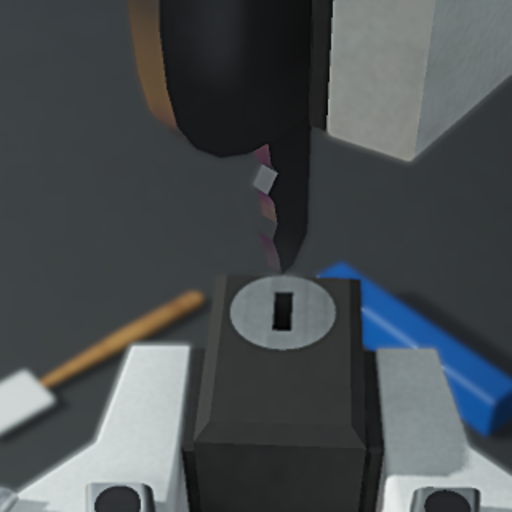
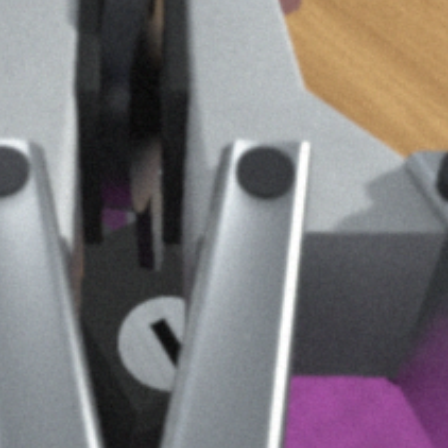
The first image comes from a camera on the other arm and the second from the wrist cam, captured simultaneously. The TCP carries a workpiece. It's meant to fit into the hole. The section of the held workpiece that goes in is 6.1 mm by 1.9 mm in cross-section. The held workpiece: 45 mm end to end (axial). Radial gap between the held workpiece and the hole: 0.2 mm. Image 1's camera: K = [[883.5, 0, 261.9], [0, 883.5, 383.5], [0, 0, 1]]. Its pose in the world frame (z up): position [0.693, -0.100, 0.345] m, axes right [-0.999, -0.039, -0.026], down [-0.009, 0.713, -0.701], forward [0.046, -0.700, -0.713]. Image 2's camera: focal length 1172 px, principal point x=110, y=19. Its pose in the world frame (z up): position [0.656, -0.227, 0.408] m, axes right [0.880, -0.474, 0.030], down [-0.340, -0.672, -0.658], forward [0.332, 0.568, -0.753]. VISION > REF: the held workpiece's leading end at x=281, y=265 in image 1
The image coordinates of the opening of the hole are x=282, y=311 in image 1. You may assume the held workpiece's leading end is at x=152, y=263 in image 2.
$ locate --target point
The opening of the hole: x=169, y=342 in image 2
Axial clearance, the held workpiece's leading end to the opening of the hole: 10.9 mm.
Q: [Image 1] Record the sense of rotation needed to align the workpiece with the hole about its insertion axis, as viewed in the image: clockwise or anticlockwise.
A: anticlockwise
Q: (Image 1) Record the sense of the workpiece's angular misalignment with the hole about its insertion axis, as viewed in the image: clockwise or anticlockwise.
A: clockwise
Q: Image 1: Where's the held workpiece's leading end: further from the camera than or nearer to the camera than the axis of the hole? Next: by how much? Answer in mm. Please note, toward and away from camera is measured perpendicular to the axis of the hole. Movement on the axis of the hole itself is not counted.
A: 5 mm nearer
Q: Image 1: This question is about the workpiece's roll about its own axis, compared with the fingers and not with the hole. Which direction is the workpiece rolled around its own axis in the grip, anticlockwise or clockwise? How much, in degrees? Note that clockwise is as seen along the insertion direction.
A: 11° clockwise
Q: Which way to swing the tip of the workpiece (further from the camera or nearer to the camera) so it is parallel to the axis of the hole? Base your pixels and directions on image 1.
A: nearer
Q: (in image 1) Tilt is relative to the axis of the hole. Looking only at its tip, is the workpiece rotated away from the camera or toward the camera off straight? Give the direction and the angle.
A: Away from the camera, 6°
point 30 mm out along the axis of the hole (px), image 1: x=284, y=69
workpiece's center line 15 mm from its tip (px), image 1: x=280, y=148
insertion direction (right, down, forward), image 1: [0.01, 0.66, 0.75]
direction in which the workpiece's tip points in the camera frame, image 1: [0.02, 0.58, 0.82]
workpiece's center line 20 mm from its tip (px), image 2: x=146, y=144
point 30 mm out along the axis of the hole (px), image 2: x=176, y=195
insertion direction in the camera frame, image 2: [0.01, 0.69, 0.72]
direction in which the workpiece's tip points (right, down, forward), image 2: [0.06, 0.75, 0.66]
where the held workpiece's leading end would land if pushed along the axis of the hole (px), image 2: x=151, y=312
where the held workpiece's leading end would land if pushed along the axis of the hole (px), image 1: x=280, y=339
